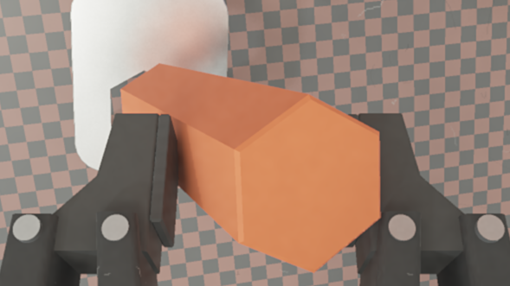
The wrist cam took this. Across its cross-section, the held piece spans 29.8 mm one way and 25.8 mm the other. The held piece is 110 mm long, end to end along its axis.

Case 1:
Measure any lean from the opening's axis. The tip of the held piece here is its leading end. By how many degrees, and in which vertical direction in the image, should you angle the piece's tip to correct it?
7° up
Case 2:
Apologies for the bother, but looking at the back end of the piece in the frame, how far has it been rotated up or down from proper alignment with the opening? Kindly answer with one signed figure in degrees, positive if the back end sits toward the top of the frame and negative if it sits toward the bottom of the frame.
+7°
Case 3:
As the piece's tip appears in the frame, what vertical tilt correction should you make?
Tip tilted up
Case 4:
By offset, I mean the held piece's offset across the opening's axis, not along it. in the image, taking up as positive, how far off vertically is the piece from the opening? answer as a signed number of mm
+10.4 mm
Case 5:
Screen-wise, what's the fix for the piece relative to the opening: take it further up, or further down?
Take it further down on the screen.
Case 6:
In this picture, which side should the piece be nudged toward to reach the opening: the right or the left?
It should be nudged toward the left.
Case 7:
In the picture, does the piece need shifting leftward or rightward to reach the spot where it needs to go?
It needs shifting leftward.
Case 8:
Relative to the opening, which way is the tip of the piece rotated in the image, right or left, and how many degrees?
Left, 13 degrees
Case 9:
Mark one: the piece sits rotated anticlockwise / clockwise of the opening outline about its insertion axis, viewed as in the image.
anticlockwise
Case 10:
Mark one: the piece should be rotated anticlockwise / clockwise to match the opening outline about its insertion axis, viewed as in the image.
clockwise
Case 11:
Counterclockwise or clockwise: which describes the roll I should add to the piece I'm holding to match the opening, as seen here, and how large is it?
Clockwise, 3°.
